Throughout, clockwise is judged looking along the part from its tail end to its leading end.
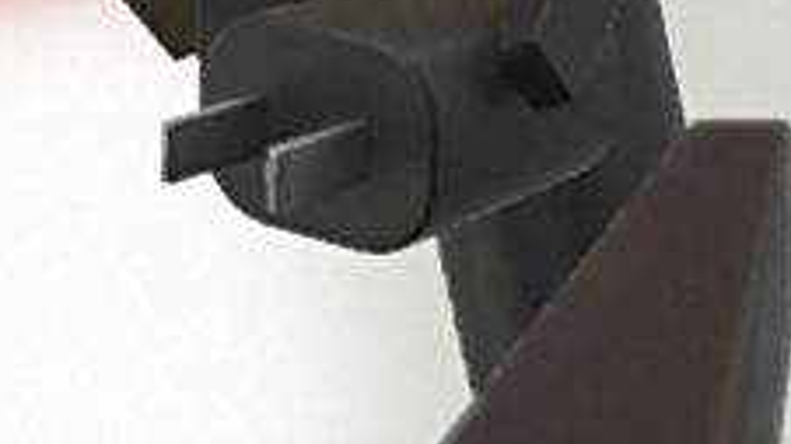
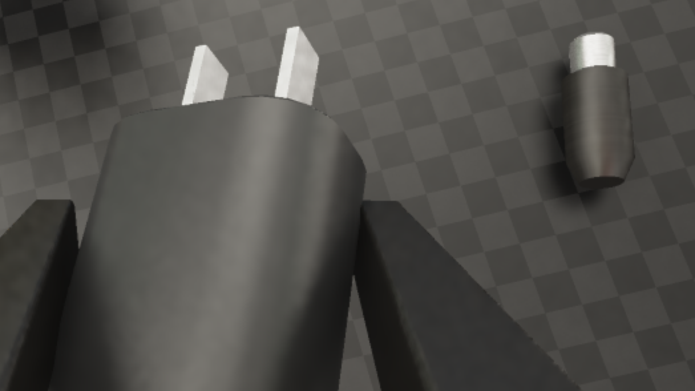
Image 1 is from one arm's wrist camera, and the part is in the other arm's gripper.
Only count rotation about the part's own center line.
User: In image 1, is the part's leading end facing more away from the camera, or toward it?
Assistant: toward

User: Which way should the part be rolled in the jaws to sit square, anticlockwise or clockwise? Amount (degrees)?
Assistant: 28 degrees clockwise

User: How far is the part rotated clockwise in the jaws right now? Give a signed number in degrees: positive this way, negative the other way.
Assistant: -28

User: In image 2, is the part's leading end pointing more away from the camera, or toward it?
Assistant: away
